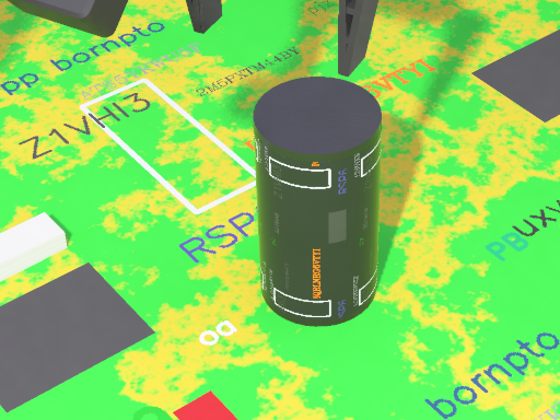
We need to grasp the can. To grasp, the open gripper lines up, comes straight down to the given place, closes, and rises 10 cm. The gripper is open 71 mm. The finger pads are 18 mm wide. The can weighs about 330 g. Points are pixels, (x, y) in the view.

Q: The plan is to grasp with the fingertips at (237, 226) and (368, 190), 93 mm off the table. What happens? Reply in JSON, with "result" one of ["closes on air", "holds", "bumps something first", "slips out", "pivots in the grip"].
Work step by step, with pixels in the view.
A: Way in: a finger hits the can at (367, 140).
Answer: {"result": "bumps something first"}
